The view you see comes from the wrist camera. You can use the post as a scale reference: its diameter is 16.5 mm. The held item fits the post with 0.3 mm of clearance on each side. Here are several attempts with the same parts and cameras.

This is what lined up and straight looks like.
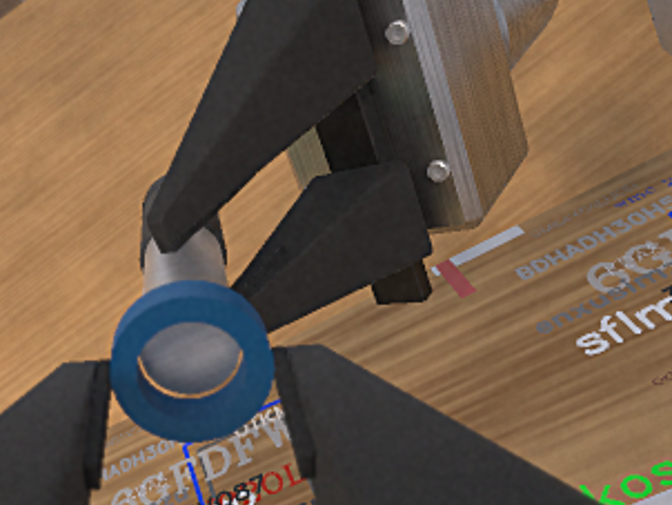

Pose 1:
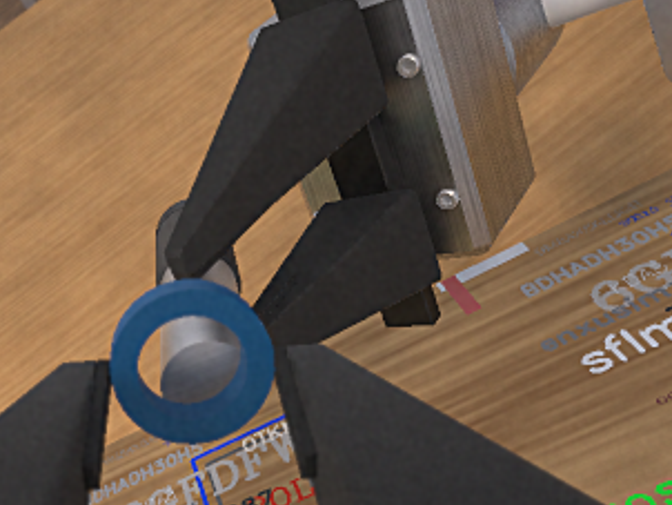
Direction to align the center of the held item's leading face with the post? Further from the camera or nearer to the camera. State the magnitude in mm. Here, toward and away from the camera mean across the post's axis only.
further, 7.0 mm
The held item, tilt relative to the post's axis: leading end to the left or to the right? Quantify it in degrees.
left, 4°
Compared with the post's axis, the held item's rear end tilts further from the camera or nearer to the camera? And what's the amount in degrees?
nearer, 7°
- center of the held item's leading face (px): (188, 354)
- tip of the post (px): (209, 385)
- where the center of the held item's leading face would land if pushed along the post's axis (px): (187, 349)

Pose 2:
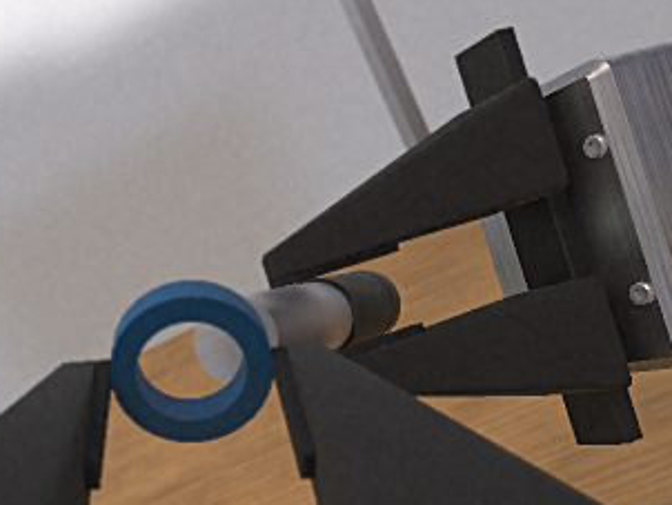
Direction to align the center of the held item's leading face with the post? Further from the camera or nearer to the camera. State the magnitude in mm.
nearer, 0.1 mm
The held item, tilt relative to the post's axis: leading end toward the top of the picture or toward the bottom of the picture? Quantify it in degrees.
up, 25°
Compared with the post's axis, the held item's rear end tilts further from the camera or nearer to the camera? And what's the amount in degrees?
nearer, 22°
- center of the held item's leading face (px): (189, 352)
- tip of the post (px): (234, 340)
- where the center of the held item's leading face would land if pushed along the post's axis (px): (234, 340)

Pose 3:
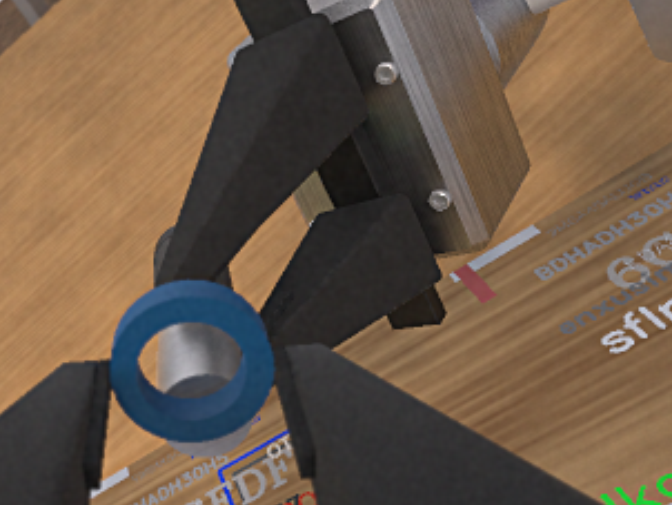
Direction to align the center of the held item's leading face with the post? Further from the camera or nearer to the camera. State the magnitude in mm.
further, 13.3 mm
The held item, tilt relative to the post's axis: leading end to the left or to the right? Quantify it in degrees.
0°
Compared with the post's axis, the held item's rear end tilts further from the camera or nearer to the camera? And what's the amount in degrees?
0°
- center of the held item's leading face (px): (189, 352)
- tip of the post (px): (204, 416)
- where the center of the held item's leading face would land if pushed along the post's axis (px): (189, 347)
